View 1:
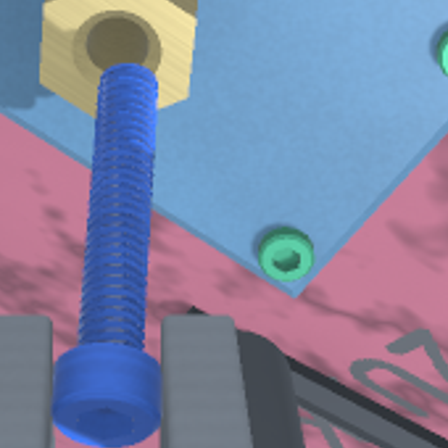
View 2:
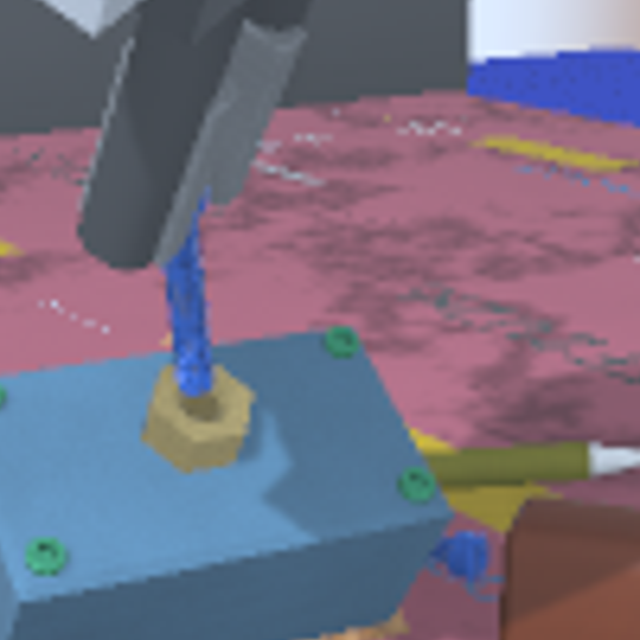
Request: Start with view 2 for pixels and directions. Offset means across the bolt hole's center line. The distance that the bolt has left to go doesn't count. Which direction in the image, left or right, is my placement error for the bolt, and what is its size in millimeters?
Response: Left, 2 mm
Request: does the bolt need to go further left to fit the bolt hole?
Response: no
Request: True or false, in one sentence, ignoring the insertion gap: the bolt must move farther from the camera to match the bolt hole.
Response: True, it must move farther from the camera.
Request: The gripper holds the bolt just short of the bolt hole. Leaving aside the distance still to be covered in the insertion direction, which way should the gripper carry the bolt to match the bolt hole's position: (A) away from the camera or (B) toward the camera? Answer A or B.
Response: A
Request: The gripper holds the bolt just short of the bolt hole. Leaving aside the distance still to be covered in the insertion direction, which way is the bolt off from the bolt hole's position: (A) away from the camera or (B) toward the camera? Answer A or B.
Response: B
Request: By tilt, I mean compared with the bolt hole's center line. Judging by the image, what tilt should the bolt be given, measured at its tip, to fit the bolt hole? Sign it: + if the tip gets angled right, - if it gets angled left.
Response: -21°
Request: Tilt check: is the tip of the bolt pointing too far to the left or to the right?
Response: right
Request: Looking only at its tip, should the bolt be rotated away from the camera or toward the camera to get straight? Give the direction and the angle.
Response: Away from the camera, 7°
